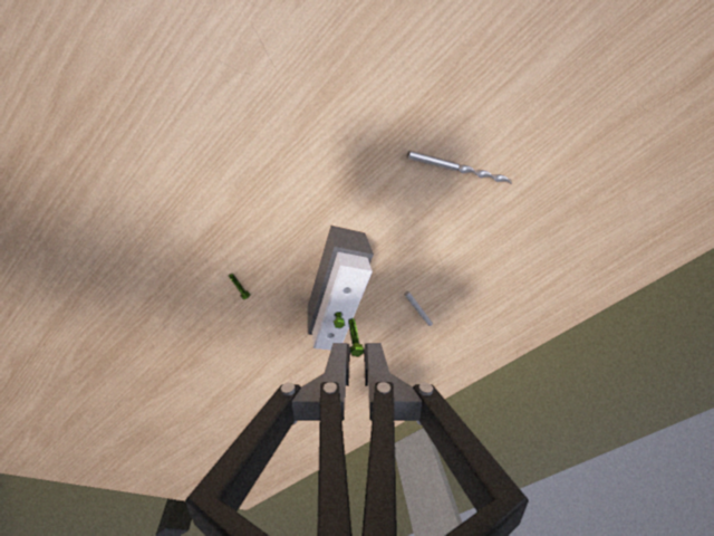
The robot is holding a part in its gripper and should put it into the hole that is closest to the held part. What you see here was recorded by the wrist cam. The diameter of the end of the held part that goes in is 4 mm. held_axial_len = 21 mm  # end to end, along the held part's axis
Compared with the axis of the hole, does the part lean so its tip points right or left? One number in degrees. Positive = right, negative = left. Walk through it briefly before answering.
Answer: Tip at (351, 320)
20 mm back along its center line: (357, 351)
If it were straight, that would be at (357, 351)
The difference has a component of 0.0 px right
At about 2.19 px/mm, that's 0.0 / 2.19 = 0.0 mm
Its back end leans asin(0.0 / 20) = 0° that way
=> 0
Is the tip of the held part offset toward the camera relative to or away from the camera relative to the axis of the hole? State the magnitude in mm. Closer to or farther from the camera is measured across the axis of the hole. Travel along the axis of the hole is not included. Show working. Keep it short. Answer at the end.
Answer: Tip at (351, 320), hole at (347, 291)
Gap along the axis ≈ 17.1 mm
Pushed straight in, it lands at (347, 298)
Its miss has a component of 7.7 px away from the camera
Scale that way ≈ 1.37 px/mm
Offset = 7.7 / 1.37 = 5.6 mm
=> 5.6 mm away
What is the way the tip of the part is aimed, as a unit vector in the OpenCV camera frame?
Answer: [-0.15, -0.56, 0.82]
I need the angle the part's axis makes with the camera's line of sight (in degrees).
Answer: 45
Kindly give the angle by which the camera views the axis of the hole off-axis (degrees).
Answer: 39
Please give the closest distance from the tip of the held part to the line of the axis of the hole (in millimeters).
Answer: 5.7
